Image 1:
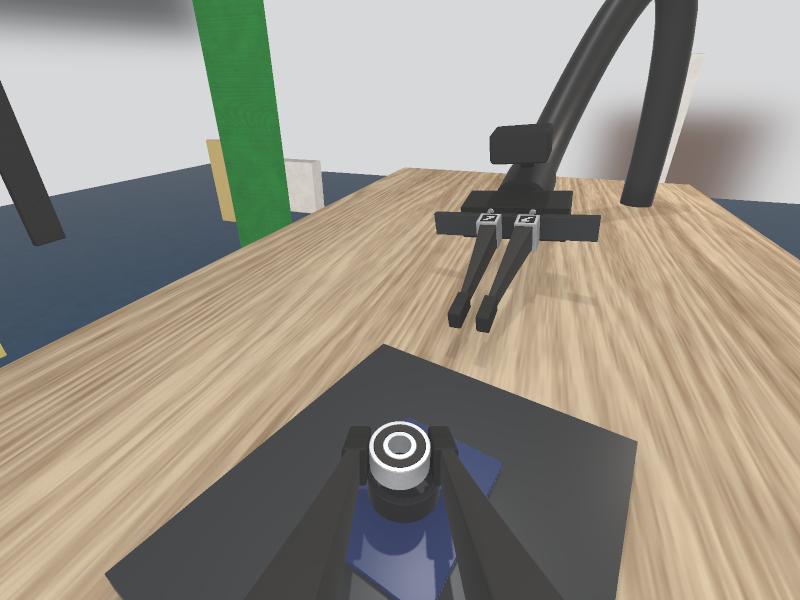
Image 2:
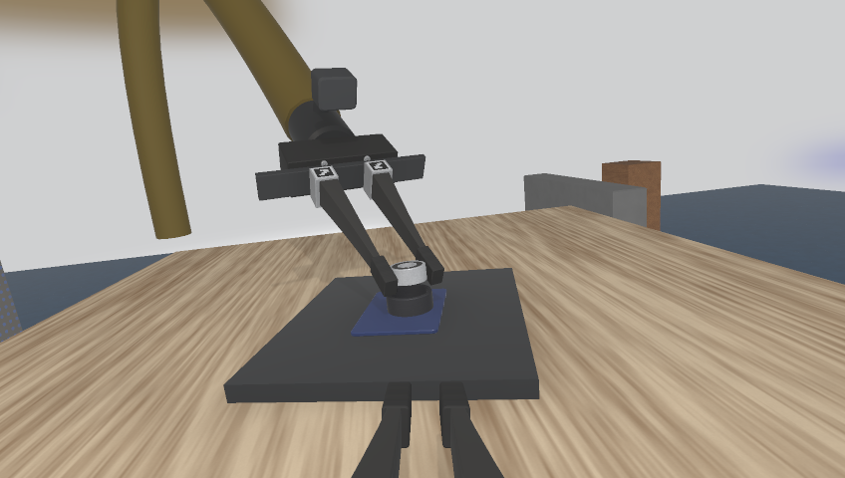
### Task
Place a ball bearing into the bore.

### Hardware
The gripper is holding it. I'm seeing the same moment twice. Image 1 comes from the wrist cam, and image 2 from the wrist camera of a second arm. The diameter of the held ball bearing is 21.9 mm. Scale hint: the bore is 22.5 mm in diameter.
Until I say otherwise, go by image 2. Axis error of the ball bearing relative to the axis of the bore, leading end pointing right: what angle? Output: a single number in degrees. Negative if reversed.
+1
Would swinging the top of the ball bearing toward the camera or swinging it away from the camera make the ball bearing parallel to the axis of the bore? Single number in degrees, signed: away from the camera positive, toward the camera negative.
-2
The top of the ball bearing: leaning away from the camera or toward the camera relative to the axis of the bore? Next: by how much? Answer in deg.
away, 2°
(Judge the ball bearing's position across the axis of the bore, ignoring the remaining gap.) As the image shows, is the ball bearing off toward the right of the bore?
Yes
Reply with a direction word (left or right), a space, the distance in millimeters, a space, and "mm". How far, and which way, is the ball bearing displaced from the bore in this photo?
right 0.8 mm
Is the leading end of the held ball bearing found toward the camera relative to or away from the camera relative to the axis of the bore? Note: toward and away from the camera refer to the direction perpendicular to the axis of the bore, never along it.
away
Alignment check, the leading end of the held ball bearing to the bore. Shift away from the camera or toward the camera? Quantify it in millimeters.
toward, 2.1 mm
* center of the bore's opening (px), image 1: (403,469)
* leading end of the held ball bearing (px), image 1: (399,462)
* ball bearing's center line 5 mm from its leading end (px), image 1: (399,453)
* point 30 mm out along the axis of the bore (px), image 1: (404,410)
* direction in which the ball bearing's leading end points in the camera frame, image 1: [0.00, 0.86, 0.50]
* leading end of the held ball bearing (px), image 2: (408,280)
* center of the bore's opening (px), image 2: (408,291)
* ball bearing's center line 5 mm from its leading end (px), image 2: (407,272)
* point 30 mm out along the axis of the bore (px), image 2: (403,242)
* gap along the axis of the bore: 6.1 mm
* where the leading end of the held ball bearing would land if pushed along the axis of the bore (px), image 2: (409,290)
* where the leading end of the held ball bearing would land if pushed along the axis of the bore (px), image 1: (399,473)
